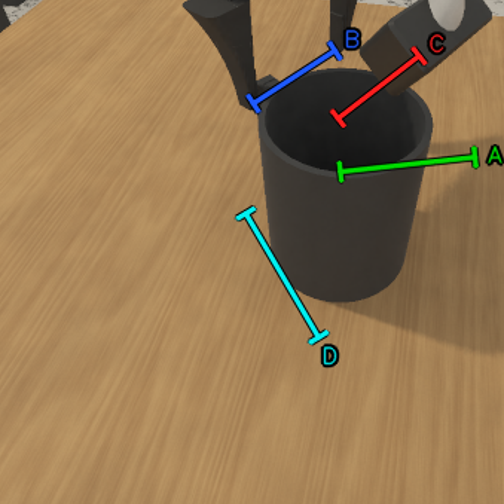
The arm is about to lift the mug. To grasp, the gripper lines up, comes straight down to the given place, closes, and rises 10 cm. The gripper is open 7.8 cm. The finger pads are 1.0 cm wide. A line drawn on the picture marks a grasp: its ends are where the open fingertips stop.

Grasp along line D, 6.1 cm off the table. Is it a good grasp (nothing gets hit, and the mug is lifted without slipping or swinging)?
No.
